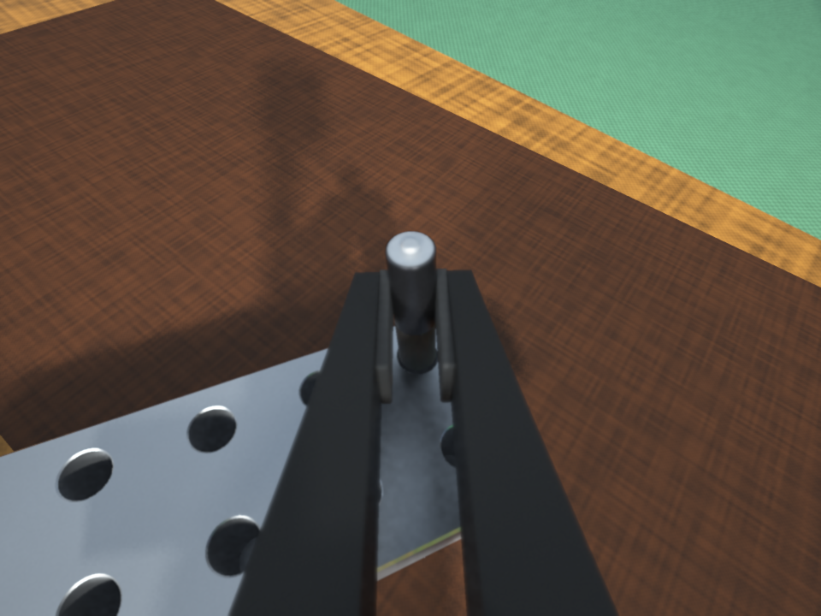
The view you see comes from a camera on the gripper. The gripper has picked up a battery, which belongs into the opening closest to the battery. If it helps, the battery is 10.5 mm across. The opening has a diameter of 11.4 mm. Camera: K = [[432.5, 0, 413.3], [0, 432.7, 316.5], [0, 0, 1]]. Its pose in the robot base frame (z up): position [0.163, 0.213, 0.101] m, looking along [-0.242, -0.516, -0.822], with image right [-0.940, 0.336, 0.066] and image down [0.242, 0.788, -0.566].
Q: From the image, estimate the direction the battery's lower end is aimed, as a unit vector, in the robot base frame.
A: [-0.10, 0.03, -0.99]
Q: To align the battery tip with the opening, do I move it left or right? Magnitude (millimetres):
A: Right, 0.1 mm
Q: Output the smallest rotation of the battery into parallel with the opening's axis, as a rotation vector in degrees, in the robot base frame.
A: [-2, -6, 0]
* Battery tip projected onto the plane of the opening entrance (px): (417, 355)
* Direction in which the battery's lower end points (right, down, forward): [0.04, 0.56, 0.82]
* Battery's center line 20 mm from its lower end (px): (414, 315)
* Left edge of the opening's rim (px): (398, 352)
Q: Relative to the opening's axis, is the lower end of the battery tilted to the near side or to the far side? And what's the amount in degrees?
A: Far side, 1°
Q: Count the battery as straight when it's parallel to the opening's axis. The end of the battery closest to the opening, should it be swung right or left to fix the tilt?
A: It should be swung left.
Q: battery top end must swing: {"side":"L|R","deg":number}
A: {"side":"R","deg":6}
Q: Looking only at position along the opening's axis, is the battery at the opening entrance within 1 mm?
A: Yes
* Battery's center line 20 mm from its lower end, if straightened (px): (423, 314)
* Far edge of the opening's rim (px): (420, 339)
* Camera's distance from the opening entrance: 12.6 cm
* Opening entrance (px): (417, 355)
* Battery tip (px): (417, 354)
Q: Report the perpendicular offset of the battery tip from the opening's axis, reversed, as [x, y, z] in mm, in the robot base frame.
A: [-0.1, 0.0, 0.0]
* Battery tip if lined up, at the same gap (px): (417, 354)
